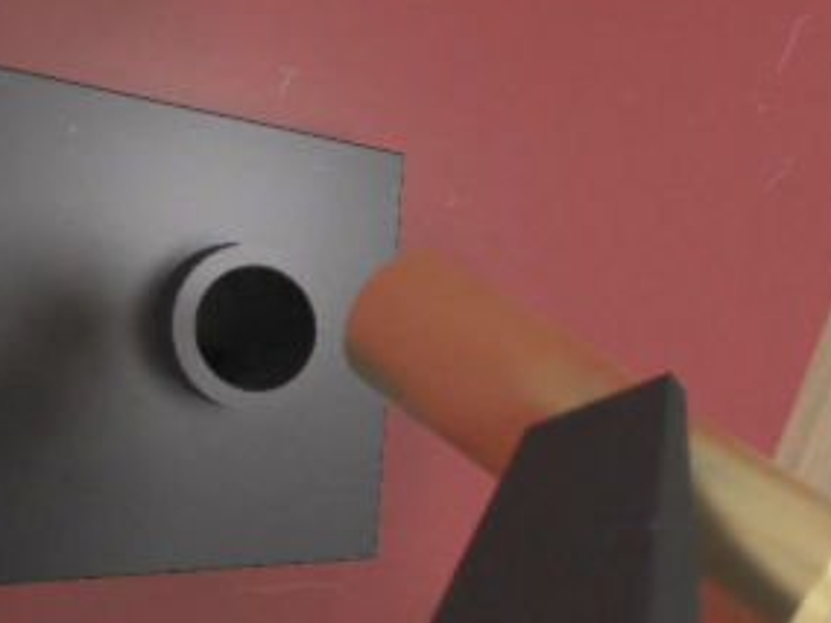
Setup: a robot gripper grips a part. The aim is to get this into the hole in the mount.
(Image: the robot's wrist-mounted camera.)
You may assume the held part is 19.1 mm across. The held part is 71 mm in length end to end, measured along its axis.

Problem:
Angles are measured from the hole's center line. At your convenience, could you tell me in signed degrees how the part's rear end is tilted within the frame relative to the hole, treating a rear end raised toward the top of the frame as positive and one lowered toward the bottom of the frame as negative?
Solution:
-21°
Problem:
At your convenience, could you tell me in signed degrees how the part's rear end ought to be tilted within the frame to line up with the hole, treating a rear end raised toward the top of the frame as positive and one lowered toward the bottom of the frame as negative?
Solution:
+21°
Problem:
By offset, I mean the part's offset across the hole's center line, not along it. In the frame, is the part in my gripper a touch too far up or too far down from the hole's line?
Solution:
up
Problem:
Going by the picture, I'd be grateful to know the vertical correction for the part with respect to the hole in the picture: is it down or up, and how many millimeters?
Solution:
Down, 4.5 mm
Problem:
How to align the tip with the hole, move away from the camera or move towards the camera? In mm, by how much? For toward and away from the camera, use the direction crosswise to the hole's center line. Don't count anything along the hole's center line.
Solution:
2.3 mm away
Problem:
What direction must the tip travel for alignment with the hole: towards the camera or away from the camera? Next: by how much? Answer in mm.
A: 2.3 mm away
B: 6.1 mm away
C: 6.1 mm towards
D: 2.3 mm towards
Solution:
A
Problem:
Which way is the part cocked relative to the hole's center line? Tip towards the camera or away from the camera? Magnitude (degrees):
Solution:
13° towards
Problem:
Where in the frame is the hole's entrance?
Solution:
[257, 329]
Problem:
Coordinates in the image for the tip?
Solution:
[396, 312]
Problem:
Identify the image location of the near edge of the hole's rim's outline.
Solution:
[194, 322]
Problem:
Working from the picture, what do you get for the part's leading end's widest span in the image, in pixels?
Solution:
118
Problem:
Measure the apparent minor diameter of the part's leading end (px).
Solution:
83
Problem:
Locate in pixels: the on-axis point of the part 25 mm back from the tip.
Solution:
[530, 404]
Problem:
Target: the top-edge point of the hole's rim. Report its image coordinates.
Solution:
[262, 265]
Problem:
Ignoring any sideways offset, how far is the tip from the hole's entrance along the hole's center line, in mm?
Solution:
43.2 mm
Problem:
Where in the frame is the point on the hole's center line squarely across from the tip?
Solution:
[408, 349]
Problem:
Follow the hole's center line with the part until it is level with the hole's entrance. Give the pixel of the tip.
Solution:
[245, 298]
